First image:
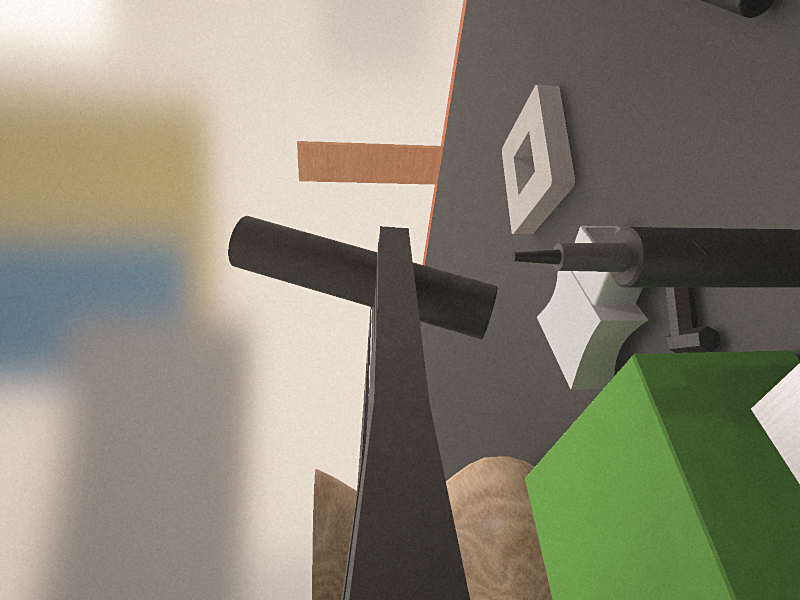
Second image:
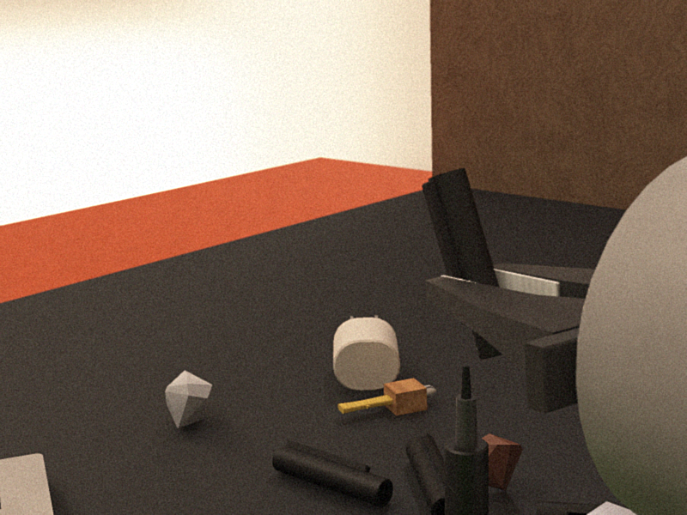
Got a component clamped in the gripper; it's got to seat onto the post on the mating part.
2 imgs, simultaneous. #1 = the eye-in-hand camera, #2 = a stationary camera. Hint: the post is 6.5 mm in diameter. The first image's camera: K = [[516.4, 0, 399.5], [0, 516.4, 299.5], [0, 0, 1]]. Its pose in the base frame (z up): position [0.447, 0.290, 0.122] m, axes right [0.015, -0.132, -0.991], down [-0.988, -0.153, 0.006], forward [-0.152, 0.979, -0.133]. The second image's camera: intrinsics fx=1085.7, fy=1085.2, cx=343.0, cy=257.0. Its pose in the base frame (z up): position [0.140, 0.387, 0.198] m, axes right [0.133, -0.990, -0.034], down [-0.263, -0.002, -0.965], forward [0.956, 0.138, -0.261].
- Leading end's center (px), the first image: x=490, y=313
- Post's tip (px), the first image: x=513, y=256
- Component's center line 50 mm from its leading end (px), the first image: x=253, y=245
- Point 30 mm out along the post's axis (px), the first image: x=372, y=255
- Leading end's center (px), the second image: x=498, y=353
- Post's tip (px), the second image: x=466, y=365
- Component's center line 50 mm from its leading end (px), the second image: x=449, y=182
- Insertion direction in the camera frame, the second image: [0.03, 0.96, 0.26]
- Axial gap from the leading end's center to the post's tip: 7.6 mm
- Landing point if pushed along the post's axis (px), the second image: x=498, y=379
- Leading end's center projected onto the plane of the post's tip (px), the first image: x=527, y=312
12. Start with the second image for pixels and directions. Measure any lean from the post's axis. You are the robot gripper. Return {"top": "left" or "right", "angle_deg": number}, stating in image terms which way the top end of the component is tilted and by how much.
{"top": "left", "angle_deg": 16}
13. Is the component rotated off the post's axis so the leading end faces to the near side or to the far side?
Near side
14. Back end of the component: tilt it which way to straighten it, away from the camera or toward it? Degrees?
Toward the camera, 15°
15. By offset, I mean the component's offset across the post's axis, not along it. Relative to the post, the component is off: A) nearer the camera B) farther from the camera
A
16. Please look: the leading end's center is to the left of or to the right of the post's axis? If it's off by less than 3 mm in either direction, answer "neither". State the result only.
Right
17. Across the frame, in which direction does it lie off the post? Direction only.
right
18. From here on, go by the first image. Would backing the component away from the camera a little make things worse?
No
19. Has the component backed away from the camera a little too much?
No
